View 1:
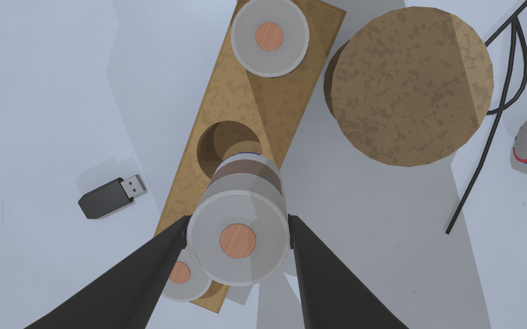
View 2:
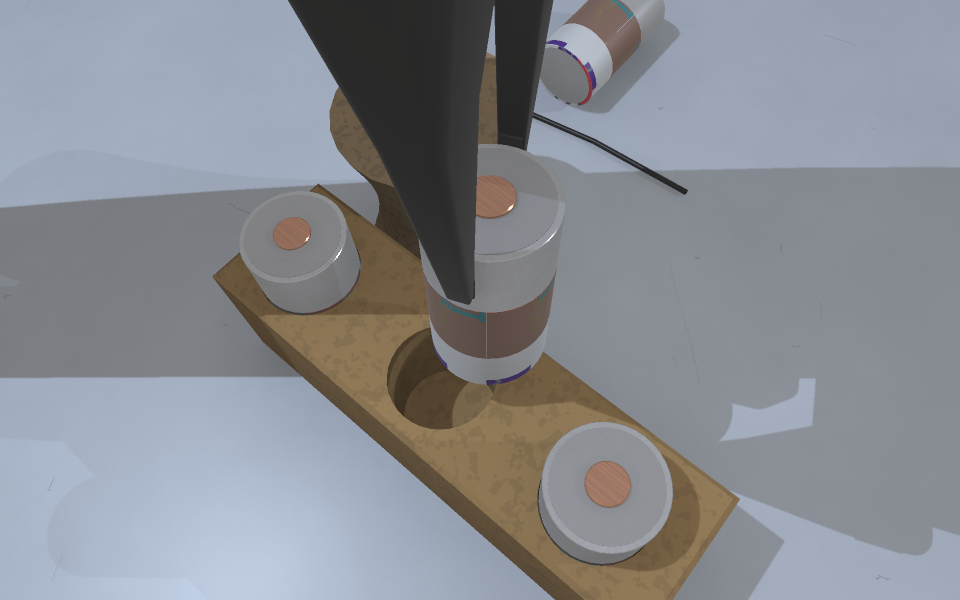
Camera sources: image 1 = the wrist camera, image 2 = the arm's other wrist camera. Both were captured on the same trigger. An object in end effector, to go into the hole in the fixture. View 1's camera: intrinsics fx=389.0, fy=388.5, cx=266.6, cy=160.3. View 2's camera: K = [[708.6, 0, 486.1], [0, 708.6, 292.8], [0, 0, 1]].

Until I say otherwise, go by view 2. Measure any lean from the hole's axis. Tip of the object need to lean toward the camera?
No
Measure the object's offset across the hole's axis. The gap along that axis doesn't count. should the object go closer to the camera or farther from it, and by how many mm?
closer to the camera, 4.6 mm
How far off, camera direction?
4.6 mm too far from the camera.
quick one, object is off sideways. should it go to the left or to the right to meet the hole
to the left
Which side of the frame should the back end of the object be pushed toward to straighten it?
Left
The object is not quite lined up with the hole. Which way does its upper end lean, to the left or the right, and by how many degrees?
To the right, 2°
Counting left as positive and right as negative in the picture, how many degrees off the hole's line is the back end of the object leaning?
-2°
